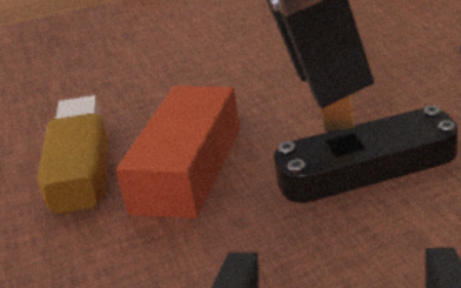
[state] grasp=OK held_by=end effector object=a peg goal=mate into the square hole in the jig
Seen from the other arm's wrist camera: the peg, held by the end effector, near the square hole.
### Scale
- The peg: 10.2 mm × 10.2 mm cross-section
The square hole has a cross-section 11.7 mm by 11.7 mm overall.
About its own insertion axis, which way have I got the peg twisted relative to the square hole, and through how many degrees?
Clockwise, through 21 degrees.
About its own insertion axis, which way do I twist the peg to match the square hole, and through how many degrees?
Counterclockwise, through 21 degrees.
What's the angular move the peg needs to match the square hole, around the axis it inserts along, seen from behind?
21 degrees counterclockwise
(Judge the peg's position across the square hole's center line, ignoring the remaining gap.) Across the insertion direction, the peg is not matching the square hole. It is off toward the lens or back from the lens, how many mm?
Back from the lens, 7.0 mm.
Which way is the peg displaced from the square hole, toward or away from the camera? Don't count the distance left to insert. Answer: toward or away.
away
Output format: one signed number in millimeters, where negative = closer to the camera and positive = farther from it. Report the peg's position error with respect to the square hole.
7.0
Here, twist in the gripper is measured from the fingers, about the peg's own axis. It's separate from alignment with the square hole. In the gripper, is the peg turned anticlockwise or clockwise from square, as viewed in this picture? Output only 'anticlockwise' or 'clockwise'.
clockwise
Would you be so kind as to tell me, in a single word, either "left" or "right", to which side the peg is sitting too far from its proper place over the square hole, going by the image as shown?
left
